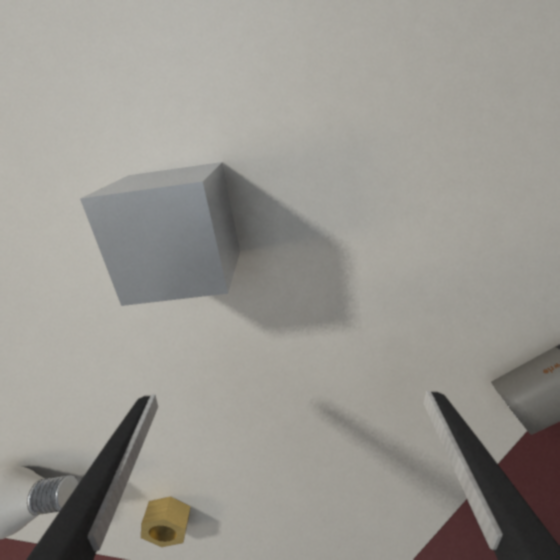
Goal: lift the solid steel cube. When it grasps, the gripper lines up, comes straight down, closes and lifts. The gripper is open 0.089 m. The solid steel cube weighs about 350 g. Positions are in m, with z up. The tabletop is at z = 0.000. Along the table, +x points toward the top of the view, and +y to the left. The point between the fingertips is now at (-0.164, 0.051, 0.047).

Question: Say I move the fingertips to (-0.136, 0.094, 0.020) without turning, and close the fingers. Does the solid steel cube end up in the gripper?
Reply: No.

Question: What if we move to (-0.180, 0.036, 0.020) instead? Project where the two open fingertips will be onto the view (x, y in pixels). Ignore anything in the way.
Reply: (217, 382) and (429, 379)

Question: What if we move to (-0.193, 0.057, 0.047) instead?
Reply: (154, 459) and (394, 456)

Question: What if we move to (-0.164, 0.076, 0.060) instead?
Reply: (62, 430) and (355, 427)

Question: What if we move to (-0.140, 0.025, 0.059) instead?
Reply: (226, 368) and (553, 363)

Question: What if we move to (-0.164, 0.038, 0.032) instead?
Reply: (204, 370) and (445, 367)

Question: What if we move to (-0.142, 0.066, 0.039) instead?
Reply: (107, 335) and (380, 330)

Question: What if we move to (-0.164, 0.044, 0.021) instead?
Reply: (194, 352) and (418, 349)

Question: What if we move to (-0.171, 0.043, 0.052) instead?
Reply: (181, 427) and (451, 423)
